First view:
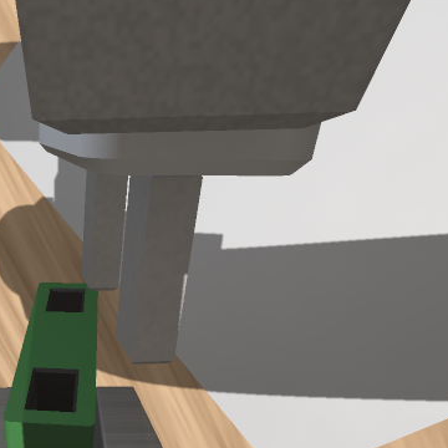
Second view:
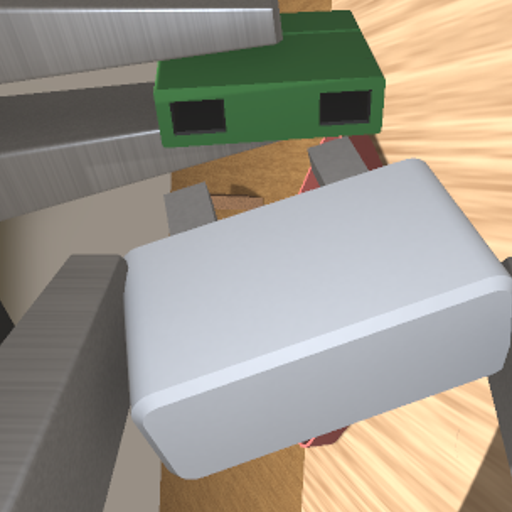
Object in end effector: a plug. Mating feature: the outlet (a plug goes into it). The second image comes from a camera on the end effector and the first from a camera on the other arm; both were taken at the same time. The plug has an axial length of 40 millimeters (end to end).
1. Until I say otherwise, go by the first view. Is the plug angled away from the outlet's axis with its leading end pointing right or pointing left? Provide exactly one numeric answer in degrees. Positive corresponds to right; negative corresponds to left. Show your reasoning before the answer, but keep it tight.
Leading end at (116, 312)
10 mm back along its center line: (124, 225)
If it were straight, that would be at (123, 229)
The difference has a component of 1.7 px right
At about 9.36 px/mm, that's 1.7 / 9.36 = 0.2 mm
Its tail end leans asin(0.2 / 10) = 1° that way, so its leading end points left
So: -1
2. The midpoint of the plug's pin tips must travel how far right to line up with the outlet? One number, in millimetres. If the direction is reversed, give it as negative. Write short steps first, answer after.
Leading end at (116, 312), outlet at (60, 337)
Gap along the axis ≈ 5.6 mm
Pushed straight in, it lands at (113, 351)
Its miss has a component of 53.5 px right
Scale that way ≈ 7.76 px/mm
Offset = 53.5 / 7.76 = 6.9 mm
So: -6.9
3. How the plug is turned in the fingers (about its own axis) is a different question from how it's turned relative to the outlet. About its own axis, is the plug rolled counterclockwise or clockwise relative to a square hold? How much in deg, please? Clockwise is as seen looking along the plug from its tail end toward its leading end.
Counterclockwise, 11°
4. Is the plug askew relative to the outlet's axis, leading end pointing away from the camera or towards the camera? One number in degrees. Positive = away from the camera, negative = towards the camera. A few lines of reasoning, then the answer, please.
If it were straight, the plug would be seen about 62° from end-on
It's seen about 70° from end-on
Its tail end leans 70 - 62 = 8° away from the camera, so its leading end points towards the camera
So: -8
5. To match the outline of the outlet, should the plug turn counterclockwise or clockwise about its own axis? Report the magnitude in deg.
Clockwise, 11°
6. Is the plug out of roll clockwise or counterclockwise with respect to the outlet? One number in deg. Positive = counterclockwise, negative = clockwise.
11
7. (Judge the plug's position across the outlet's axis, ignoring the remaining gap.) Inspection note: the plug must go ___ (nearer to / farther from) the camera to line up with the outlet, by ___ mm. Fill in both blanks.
Farther from, 2.9 mm
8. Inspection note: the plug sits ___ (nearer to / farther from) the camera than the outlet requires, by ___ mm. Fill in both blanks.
Nearer to, 2.9 mm
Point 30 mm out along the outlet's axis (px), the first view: (60, 68)
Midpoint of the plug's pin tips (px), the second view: (258, 173)
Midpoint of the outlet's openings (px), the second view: (272, 112)
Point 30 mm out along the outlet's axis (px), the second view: (294, 240)
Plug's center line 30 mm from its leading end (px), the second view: (313, 319)
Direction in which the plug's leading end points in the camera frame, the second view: [-0.26, -0.62, 0.74]
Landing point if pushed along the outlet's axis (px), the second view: (256, 153)
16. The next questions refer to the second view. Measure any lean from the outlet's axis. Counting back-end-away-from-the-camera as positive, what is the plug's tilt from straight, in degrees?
2 degrees
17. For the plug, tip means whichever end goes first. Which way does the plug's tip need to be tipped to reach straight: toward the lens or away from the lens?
Away from the lens, by 2°.
